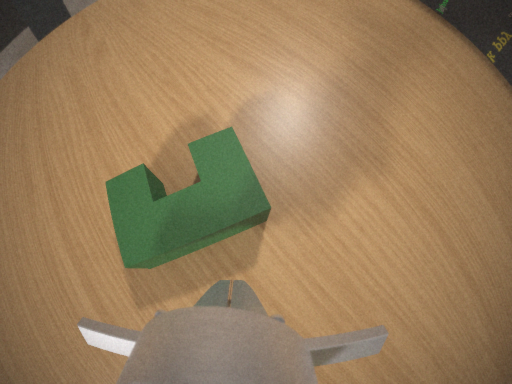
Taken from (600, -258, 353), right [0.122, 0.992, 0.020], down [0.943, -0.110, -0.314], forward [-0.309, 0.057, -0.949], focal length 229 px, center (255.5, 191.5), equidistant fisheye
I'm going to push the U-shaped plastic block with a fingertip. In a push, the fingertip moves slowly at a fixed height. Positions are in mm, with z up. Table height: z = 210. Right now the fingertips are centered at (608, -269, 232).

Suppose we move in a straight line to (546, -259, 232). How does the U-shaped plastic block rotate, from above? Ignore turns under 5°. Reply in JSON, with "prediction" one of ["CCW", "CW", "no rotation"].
{"prediction": "CCW"}

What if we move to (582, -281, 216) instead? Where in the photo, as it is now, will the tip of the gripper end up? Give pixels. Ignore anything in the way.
(210, 240)
